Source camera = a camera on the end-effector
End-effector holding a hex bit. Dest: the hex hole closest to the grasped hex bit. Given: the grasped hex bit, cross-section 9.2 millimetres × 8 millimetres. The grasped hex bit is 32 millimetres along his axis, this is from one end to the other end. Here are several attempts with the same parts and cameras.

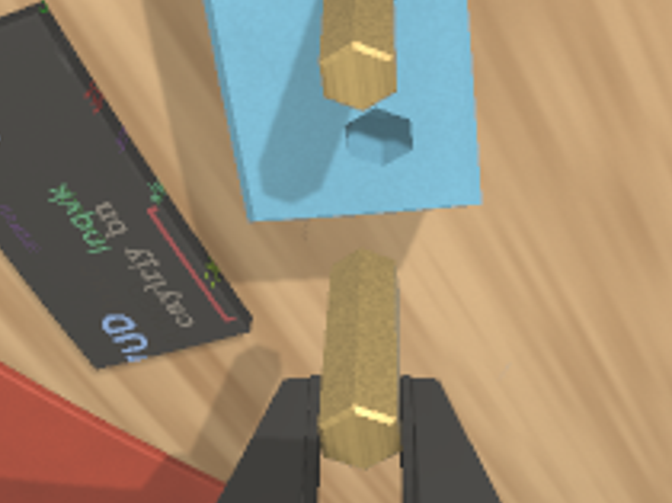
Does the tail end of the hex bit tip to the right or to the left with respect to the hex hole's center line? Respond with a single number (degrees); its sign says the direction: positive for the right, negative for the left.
-1
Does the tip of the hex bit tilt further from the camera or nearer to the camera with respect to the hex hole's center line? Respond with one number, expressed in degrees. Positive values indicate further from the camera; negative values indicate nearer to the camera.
11
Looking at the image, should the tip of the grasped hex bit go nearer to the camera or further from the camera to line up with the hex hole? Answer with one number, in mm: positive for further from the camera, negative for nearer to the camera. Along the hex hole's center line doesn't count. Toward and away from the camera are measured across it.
-9
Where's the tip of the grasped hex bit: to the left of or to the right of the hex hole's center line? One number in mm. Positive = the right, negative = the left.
-2
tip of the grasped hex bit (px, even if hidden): [365, 275]
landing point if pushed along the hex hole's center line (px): [366, 189]
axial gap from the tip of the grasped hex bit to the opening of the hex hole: 17 mm

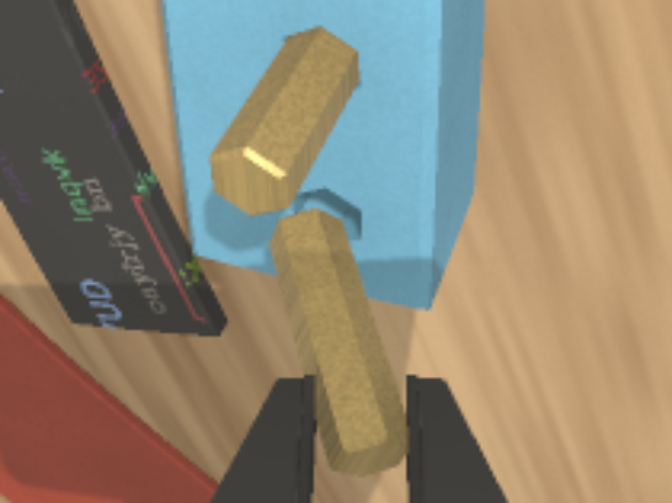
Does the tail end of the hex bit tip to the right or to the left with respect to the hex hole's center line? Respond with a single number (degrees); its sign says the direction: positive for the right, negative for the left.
33
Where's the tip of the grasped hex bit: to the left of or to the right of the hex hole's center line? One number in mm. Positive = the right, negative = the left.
-2
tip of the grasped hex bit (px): [304, 228]
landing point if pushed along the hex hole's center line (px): [313, 212]
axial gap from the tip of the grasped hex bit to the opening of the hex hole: 3 mm

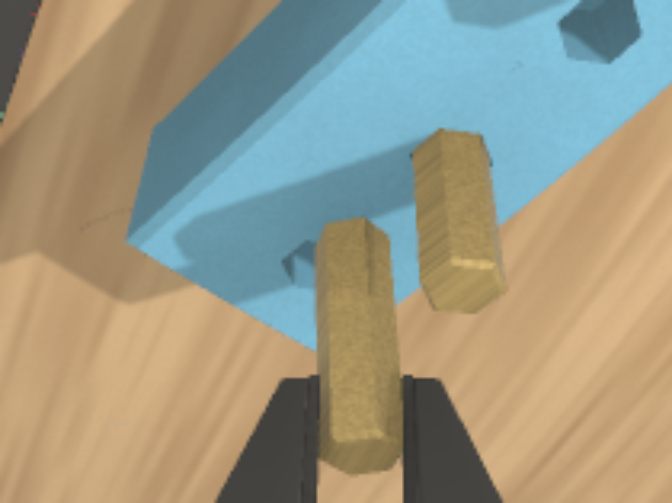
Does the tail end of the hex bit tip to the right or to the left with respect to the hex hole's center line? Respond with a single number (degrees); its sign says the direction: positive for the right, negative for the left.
3
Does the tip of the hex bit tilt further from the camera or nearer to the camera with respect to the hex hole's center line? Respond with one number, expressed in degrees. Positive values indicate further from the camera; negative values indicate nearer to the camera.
-2
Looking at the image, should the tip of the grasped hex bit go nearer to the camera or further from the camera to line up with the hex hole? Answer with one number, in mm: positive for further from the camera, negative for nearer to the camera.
6
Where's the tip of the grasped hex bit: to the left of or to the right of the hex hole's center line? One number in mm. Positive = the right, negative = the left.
4
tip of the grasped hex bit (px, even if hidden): [351, 238]
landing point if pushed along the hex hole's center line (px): [351, 236]
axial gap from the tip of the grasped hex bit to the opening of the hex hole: 0 mm

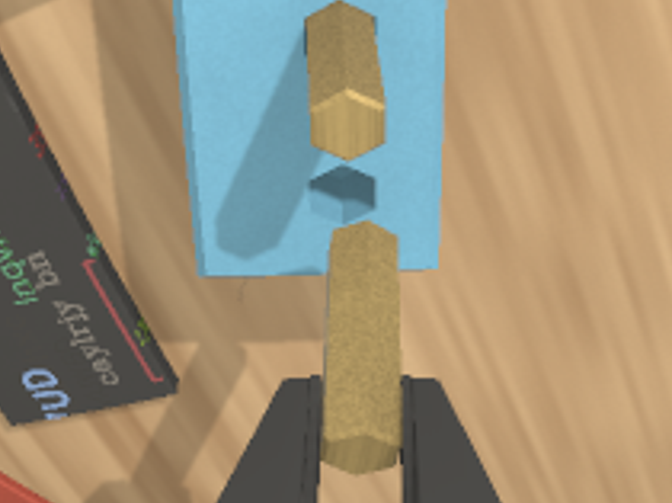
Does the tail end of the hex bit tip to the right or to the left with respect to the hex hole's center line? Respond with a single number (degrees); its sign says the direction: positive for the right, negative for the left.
-4
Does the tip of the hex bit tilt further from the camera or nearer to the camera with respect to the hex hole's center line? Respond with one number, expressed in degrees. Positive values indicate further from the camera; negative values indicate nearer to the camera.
-6
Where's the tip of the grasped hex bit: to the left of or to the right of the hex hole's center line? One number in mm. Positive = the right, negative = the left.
2
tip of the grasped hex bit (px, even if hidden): [362, 243]
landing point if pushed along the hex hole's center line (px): [357, 194]
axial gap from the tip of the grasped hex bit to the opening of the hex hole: 11 mm

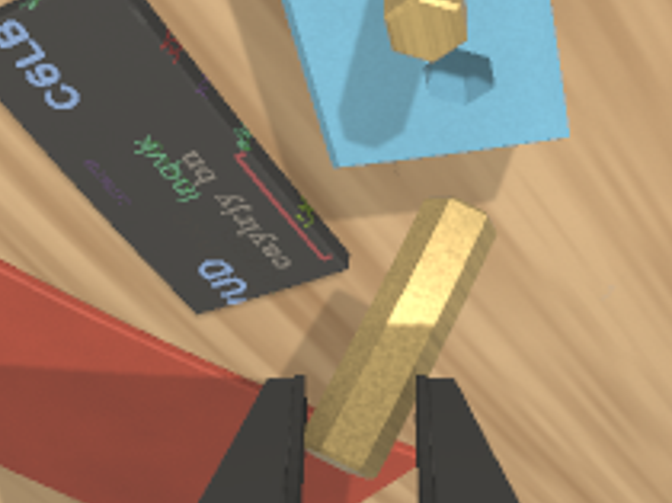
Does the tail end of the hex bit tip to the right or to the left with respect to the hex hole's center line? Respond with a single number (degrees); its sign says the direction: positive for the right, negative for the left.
-25
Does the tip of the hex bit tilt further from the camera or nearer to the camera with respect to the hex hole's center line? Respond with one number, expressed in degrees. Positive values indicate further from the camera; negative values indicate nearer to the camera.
-23
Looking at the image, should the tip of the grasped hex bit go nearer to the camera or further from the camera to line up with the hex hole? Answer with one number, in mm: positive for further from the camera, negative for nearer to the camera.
-1
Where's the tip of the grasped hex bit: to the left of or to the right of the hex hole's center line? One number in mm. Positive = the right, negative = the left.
0
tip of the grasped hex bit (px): [463, 212]
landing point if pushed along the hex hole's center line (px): [460, 85]
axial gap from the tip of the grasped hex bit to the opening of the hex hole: 23 mm

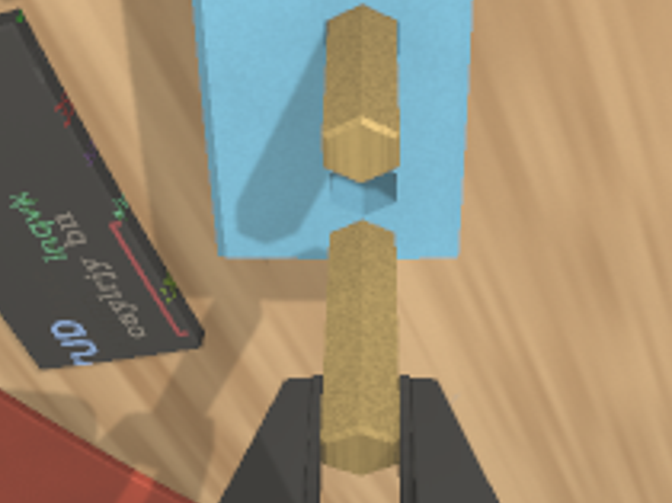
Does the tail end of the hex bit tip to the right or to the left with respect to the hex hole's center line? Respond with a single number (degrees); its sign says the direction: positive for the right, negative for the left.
0
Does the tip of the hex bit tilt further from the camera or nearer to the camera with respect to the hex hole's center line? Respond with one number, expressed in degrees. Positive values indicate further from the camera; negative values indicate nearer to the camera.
0
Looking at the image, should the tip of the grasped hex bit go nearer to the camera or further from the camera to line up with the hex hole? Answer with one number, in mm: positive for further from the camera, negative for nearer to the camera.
0
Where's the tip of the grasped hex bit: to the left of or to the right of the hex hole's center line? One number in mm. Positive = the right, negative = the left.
0
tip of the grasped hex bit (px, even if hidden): [362, 243]
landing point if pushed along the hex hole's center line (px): [363, 188]
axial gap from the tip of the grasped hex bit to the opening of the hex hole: 10 mm

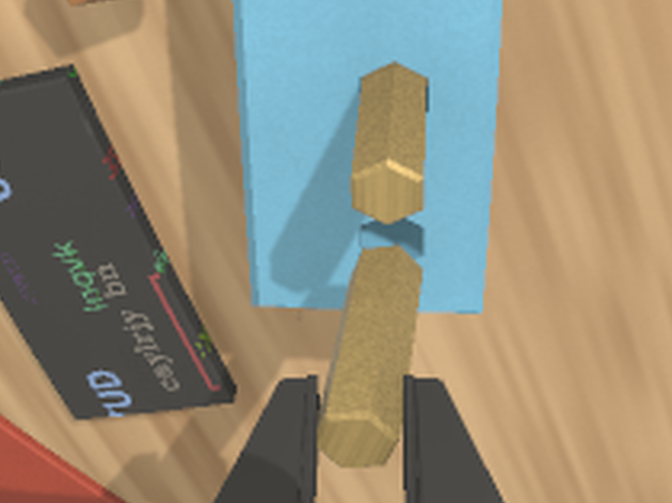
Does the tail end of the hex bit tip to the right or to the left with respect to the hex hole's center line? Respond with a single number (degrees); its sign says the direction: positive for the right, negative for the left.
-4
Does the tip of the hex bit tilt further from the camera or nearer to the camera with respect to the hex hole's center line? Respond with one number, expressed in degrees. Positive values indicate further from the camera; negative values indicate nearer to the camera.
5
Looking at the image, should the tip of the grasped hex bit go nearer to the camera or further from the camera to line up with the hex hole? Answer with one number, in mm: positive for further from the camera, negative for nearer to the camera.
5
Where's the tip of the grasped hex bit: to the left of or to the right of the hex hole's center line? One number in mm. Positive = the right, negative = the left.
0
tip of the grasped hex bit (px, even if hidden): [387, 270]
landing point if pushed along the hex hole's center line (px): [391, 211]
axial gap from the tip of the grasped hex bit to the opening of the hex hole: 12 mm

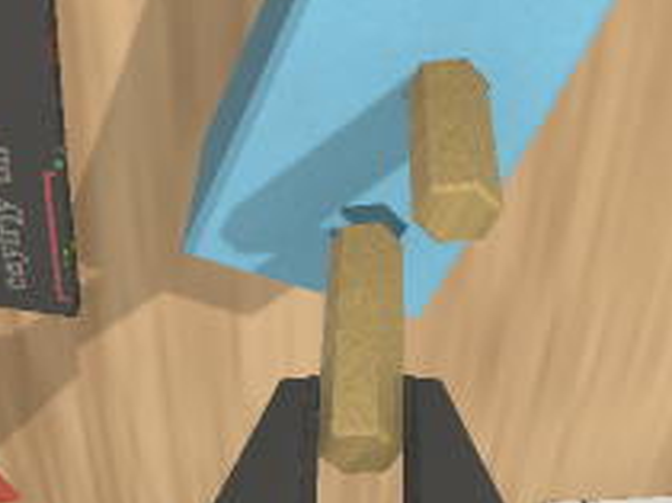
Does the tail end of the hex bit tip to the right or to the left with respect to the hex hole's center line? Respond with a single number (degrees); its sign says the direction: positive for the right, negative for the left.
-1
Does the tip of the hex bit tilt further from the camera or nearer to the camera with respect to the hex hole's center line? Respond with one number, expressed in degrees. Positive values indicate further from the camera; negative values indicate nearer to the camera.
0
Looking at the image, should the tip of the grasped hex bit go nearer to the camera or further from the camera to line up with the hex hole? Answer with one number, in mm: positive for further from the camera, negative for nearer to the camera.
0
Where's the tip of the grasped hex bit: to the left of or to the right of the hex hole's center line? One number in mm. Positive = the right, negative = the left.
0
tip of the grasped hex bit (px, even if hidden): [365, 244]
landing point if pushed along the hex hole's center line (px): [366, 229]
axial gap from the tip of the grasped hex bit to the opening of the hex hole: 3 mm
